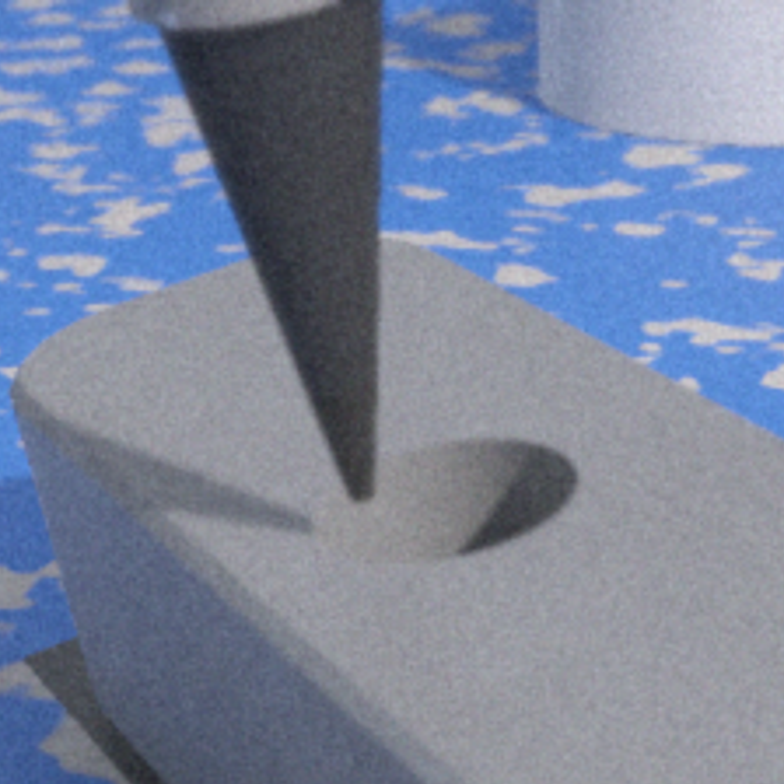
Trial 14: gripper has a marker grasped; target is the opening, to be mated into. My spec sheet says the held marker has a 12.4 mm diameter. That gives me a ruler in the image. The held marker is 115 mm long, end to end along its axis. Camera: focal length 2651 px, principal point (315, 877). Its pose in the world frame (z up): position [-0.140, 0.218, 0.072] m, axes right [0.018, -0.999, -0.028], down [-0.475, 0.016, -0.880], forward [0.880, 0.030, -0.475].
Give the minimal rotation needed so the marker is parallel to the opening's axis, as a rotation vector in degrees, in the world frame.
[-1, 0, 0]
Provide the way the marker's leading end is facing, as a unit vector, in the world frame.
[0.09, -0.15, -0.99]
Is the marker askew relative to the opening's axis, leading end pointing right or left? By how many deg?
Left, 1°
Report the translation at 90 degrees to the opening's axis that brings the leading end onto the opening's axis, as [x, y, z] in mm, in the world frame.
[3.6, -3.7, 0.9]
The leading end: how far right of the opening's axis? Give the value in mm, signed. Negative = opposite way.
-4.0
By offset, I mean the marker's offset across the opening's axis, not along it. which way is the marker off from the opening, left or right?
left
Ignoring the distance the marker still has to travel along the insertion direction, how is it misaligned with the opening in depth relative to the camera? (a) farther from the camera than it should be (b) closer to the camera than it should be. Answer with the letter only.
b
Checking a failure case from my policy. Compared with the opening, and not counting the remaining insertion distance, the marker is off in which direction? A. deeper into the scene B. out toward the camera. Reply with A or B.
B
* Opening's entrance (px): (444, 499)
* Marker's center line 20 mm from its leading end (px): (288, 102)
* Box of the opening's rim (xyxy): [311, 439, 577, 563]
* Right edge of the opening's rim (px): (576, 470)
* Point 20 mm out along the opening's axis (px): (369, 117)
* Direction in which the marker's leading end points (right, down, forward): [0.18, 0.82, 0.54]
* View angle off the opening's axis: 65°
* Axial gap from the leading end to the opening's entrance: 2.6 mm
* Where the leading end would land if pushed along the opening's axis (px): (372, 543)
